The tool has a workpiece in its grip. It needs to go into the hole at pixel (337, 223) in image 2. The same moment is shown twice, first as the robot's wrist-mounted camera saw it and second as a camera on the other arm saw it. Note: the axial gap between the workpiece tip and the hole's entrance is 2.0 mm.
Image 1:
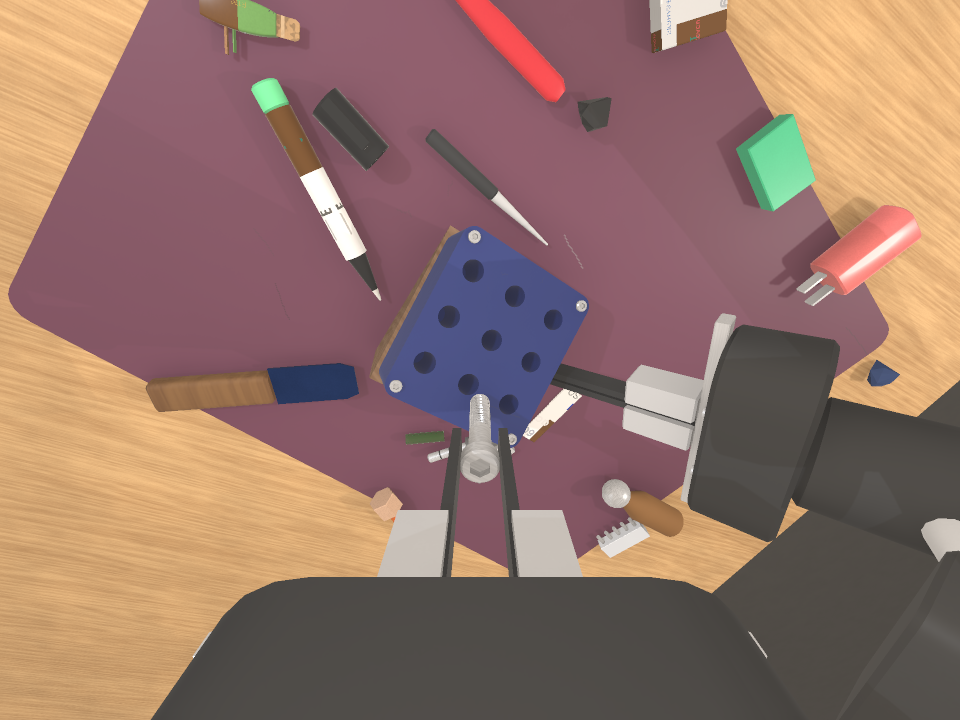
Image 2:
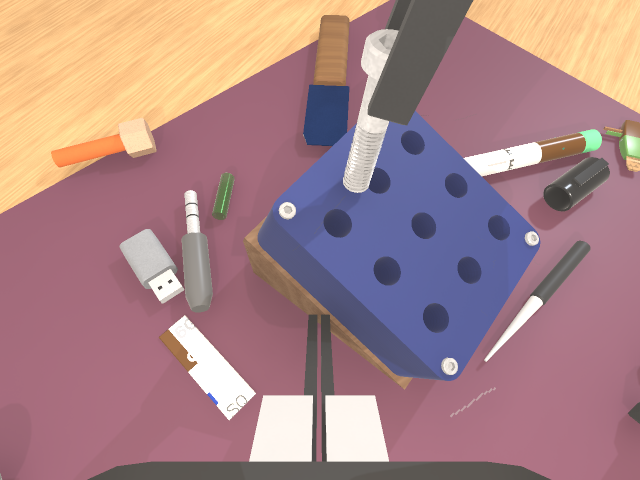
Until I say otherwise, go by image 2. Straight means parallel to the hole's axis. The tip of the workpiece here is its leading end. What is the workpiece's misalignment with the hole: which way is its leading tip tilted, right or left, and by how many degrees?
Right, 8.9 degrees
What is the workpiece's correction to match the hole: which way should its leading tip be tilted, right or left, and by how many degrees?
Left, 8.9 degrees
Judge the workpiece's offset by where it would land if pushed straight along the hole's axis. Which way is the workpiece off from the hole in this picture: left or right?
right
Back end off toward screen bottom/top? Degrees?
Toward screen top, 19.7°
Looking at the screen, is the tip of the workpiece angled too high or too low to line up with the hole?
Too low
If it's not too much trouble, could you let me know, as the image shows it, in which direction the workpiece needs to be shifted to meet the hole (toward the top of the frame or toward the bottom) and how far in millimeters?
Toward the bottom of the frame, 16 mm
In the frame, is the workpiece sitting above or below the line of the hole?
Above
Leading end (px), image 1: [479, 402]
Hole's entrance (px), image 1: [508, 404]
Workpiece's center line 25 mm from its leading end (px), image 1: [479, 428]
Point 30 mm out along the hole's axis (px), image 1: [533, 421]
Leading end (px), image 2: [355, 183]
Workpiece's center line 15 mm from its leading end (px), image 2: [364, 153]
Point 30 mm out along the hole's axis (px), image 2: [371, 192]
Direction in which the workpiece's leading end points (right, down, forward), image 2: [-0.12, 0.56, 0.82]
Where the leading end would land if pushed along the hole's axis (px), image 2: [353, 185]
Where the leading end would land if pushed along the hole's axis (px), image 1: [478, 401]
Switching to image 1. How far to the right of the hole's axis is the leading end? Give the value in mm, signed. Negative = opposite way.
-17
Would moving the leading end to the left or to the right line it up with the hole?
Right
